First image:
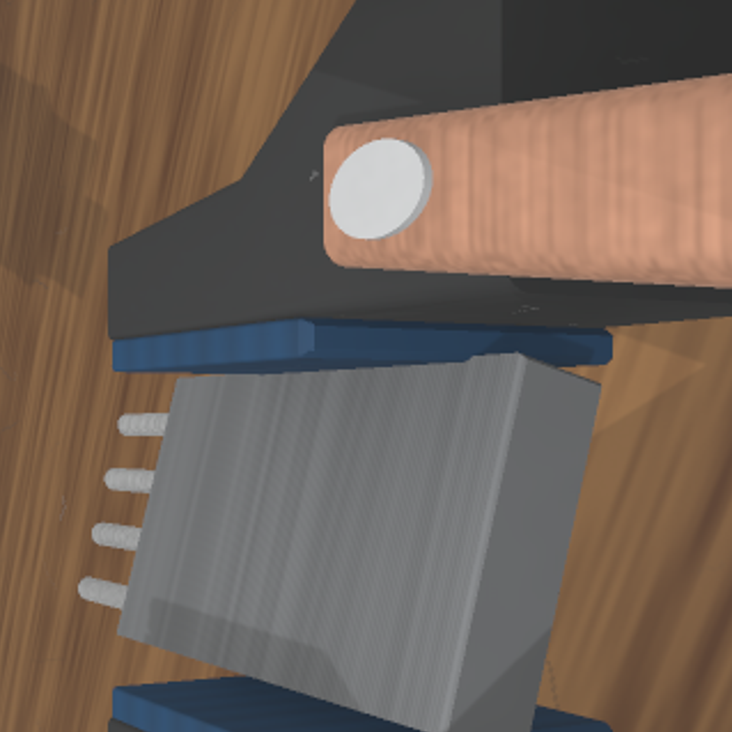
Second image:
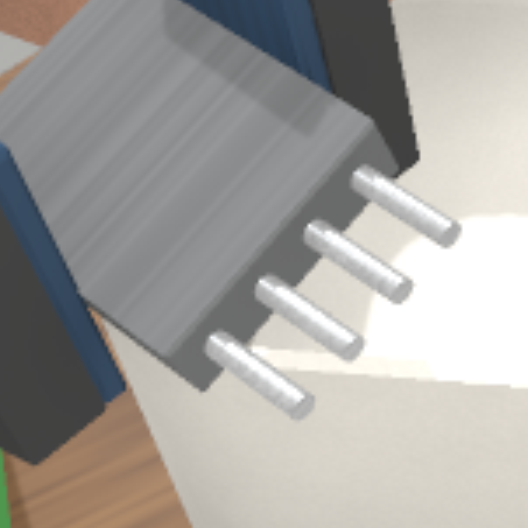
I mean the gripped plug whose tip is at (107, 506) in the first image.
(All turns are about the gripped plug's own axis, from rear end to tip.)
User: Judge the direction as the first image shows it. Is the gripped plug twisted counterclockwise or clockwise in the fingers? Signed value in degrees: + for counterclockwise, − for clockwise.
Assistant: -16

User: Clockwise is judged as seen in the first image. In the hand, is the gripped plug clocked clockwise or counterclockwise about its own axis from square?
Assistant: clockwise
